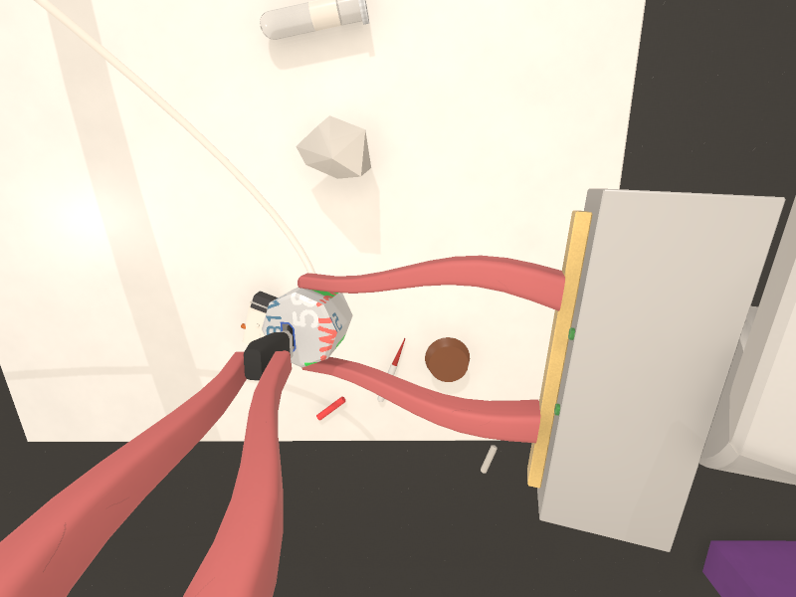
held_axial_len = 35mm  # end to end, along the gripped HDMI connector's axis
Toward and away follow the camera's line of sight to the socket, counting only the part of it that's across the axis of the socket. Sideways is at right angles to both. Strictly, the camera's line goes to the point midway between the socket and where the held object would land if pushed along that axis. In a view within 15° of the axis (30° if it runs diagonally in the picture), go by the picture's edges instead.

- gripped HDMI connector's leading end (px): (288, 345)
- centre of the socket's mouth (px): (288, 338)
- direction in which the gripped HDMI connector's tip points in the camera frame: [0.12, -0.11, 0.99]
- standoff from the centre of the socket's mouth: 0.41 cm
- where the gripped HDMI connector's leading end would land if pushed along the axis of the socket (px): (292, 342)

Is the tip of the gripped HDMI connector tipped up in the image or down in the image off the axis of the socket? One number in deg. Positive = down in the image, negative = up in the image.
6

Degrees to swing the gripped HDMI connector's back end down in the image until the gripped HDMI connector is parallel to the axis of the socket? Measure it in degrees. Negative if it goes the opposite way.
6

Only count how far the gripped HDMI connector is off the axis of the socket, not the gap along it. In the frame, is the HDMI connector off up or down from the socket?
down

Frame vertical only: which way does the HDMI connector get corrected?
Toward the top

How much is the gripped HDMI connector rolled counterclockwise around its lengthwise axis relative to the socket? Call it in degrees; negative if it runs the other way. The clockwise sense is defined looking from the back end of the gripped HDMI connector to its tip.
2

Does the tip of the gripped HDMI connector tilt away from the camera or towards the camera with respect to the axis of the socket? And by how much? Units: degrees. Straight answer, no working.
away, 8 degrees

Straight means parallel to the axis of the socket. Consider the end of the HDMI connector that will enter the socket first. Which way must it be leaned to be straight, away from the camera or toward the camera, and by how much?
Toward the camera, 8°
